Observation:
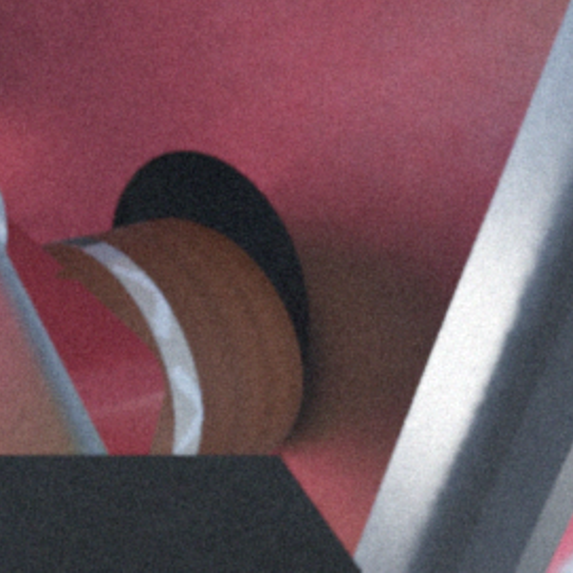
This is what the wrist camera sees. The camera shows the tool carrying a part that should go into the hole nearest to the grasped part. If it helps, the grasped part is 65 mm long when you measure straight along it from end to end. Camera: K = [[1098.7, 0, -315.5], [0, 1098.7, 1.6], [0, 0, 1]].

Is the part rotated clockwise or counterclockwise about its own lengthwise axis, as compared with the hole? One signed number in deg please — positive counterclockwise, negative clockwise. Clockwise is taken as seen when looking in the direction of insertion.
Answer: -2
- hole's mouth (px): (198, 281)
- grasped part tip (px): (206, 333)
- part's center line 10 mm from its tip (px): (115, 357)
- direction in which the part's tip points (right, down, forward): [0.94, -0.11, 0.32]
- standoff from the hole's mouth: 1 mm
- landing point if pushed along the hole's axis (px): (216, 332)
